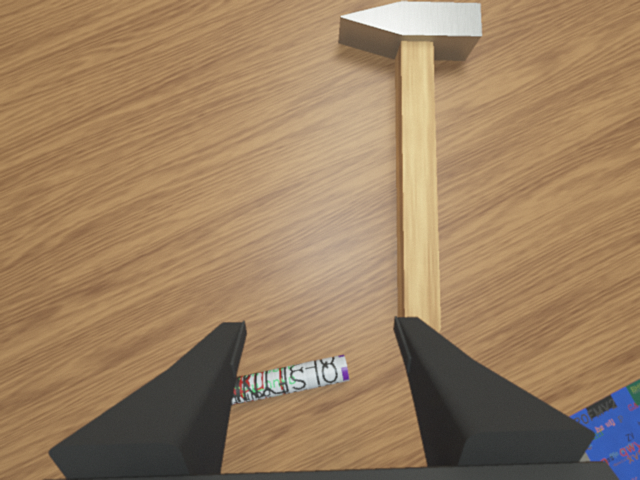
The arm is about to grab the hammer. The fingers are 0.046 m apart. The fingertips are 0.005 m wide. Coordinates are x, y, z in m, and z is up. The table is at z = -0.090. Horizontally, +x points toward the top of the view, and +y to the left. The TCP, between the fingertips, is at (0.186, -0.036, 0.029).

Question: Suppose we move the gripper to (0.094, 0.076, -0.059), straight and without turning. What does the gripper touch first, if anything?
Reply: Nothing

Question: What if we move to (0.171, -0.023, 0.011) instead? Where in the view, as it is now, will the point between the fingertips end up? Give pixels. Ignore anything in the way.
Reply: (284, 358)

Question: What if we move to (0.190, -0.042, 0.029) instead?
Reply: (338, 312)

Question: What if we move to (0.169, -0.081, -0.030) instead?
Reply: (411, 342)

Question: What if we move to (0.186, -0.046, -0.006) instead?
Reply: (342, 312)

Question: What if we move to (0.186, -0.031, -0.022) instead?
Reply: (308, 309)

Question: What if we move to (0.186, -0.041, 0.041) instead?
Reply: (336, 330)

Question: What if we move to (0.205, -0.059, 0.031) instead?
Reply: (393, 263)

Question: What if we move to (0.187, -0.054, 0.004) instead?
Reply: (364, 313)
